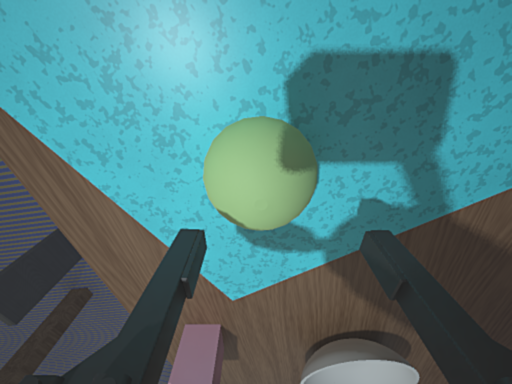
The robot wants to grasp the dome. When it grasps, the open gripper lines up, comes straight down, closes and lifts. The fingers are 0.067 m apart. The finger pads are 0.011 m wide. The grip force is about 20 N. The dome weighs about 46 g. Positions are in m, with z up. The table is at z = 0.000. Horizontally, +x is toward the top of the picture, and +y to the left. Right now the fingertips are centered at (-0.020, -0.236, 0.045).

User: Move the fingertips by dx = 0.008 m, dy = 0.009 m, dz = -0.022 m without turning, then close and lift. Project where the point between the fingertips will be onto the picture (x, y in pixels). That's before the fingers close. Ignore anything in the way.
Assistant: (262, 196)

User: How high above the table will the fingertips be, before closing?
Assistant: 0.023 m

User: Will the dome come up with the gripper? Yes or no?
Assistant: No

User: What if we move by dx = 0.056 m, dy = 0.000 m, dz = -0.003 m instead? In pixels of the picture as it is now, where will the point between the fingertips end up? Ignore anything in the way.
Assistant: (295, 94)

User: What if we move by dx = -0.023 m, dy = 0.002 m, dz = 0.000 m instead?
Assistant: (276, 273)

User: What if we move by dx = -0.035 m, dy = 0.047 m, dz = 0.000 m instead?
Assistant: (188, 289)

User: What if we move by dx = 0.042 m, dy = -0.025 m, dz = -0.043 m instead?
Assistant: (327, 119)

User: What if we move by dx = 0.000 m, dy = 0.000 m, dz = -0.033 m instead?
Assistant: (277, 198)
